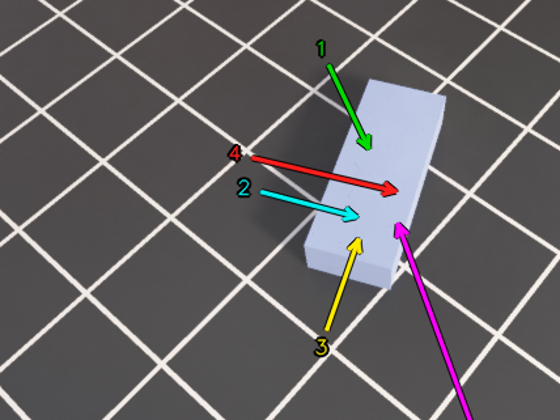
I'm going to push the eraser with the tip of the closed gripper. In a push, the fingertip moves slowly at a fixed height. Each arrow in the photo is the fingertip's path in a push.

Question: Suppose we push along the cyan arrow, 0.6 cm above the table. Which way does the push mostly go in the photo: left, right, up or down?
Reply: right

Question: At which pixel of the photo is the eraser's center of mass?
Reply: (379, 178)

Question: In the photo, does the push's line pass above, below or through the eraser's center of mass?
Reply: Below it

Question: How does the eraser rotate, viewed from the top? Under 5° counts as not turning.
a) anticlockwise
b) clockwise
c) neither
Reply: a
